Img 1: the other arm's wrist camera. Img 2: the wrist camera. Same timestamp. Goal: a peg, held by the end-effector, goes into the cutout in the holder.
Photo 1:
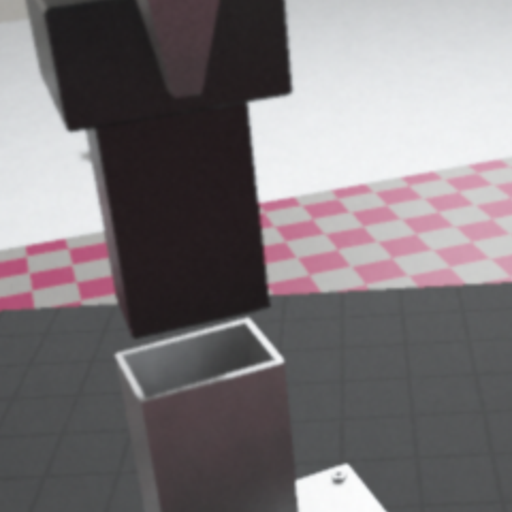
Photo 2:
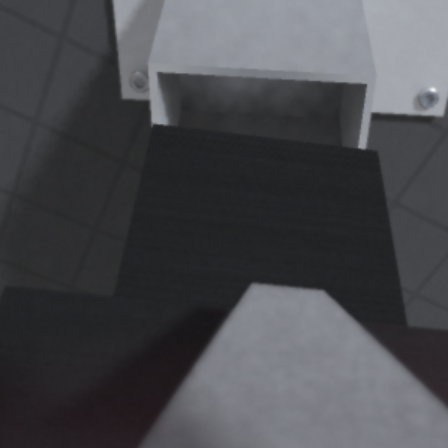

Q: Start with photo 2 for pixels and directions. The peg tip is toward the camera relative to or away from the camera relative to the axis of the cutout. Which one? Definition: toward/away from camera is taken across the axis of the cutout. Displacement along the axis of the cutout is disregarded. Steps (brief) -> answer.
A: Photo 2: tip at (258, 200), cutout at (259, 145)
Photo 1: tip at (192, 305), cutout at (198, 357)
Let g be the gap along the axis, d the offset away from photo 2's camera, and s the offset to the right in photo 2
s ≈ 0.2 mm
In photo 2 it looks 9.5 mm out along the axis: 0.47 g + 0.88 d = 9.5
In photo 1 it looks 14.6 mm out along the axis: 0.87 g - 0.48 d + 0.12 s = 14.6
Solving: g = 17.5 mm, d = 1.4 mm
Answer: away
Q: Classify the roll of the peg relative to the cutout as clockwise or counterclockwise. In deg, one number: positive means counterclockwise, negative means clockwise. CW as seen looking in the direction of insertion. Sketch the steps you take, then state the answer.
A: Across its tip, its midline runs from (159, 189) to (355, 211)
Matched to the cutout, that would run from (160, 195) to (356, 205)
So it's rolled about 4° clockwise
Answer: -4
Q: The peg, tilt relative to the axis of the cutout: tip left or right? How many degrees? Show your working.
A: Tip at (258, 200)
20 mm back along its center line: (256, 266)
If it were straight, that would be at (256, 266)
The difference has a component of 0.0 px left
At about 6.06 px/mm, that's 0.0 / 6.06 = 0.0 mm
Its back end leans asin(0.0 / 20) = 0° that way
Answer: 0°
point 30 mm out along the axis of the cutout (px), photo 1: (184, 264)
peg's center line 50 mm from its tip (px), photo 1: (167, 135)
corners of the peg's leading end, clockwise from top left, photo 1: (121, 302), (242, 275), (265, 309), (136, 339)
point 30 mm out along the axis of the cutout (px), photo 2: (256, 232)
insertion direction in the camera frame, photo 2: [0.00, -0.74, 0.67]
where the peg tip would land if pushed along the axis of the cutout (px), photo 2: (260, 152)
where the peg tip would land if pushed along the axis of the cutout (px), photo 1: (200, 359)
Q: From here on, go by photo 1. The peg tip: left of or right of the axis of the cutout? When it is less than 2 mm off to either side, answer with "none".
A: none
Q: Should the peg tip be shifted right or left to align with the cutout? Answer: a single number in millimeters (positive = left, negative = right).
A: 0.5
